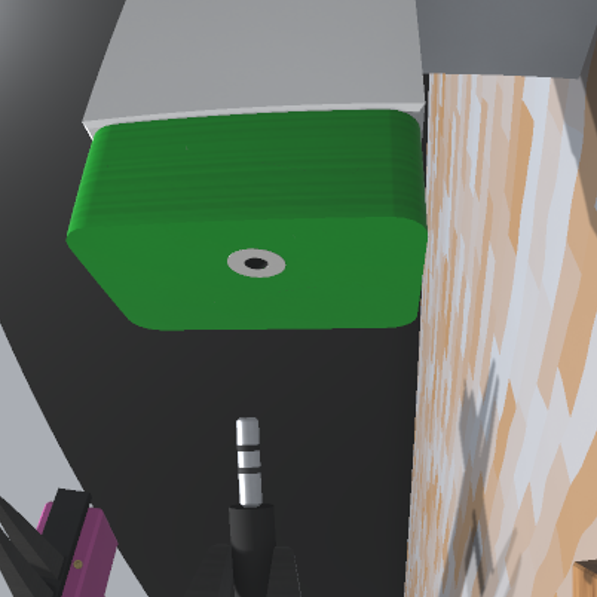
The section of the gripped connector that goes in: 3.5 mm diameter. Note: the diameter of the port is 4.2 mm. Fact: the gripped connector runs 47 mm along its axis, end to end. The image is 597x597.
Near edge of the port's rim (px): [256, 257]
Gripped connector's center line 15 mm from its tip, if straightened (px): [243, 512]

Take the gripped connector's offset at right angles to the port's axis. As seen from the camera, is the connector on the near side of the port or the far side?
far

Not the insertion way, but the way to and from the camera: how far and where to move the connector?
1 mm closer to the camera
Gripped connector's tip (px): [247, 417]
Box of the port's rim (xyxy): [244, 257, 268, 269]
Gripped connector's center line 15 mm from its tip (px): [251, 512]
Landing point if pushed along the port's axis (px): [257, 266]
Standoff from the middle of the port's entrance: 27 mm
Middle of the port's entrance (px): [256, 263]
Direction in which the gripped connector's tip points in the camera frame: [-0.05, -0.99, 0.16]

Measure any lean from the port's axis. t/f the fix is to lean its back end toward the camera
true

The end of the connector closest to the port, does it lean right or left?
It leans left.

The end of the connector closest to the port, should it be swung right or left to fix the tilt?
It should be swung right.
